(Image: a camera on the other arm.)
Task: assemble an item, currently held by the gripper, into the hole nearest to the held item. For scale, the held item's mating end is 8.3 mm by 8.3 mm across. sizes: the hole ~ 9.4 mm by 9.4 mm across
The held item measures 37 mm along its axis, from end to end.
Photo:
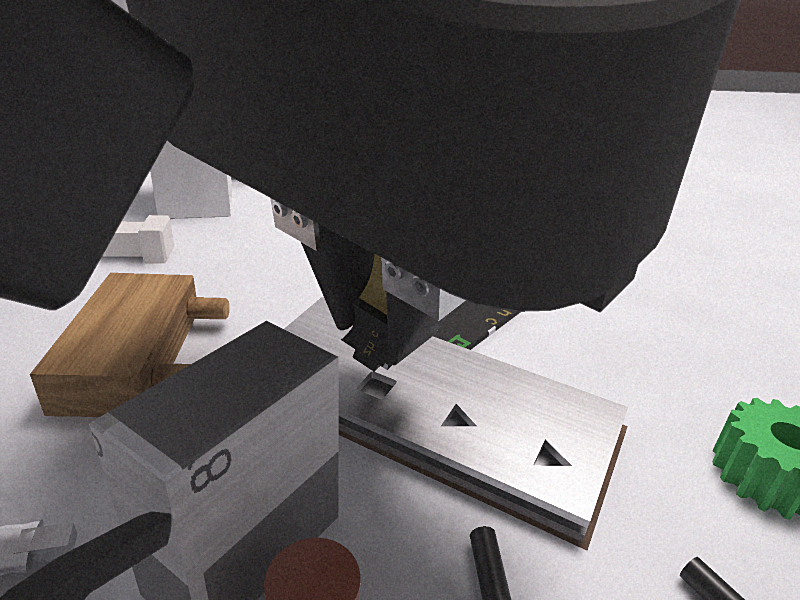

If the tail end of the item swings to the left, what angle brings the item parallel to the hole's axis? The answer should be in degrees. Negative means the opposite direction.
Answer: 15.6

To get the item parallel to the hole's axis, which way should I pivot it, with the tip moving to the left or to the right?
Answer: Right

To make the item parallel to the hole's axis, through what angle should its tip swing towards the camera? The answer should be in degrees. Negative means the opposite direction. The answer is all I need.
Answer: 2.6

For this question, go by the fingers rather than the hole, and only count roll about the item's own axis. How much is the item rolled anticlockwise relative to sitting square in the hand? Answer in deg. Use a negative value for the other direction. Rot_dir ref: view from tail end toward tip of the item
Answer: 13.6

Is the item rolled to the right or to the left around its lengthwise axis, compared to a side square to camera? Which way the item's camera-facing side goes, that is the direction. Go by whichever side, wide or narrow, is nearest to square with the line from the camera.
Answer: Left

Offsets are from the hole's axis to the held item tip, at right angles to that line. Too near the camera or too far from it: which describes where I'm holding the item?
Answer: Too far from it.
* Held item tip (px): (370, 358)
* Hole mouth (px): (376, 384)
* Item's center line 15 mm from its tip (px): (383, 321)
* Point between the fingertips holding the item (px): (385, 332)
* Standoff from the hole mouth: 7.5 mm
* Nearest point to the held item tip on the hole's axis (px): (376, 366)
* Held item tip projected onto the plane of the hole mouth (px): (370, 376)
